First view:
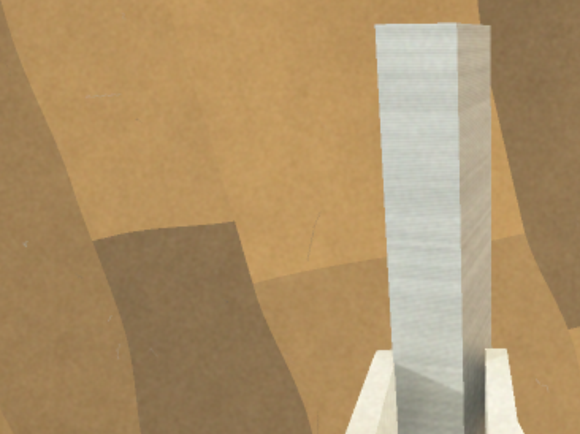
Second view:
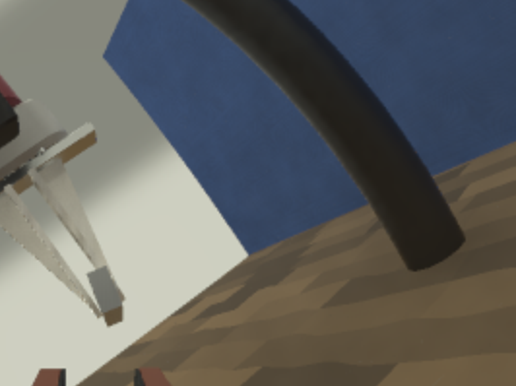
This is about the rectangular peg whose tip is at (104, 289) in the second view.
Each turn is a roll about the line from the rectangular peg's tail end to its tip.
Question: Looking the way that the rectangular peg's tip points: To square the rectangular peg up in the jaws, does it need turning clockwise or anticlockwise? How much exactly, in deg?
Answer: 13 deg clockwise
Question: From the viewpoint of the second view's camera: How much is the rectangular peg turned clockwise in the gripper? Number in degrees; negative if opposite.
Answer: 13
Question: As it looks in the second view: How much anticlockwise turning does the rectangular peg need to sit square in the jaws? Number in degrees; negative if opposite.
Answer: 13
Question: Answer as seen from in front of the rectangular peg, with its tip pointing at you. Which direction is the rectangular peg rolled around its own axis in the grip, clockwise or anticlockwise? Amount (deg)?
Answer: 13 deg clockwise
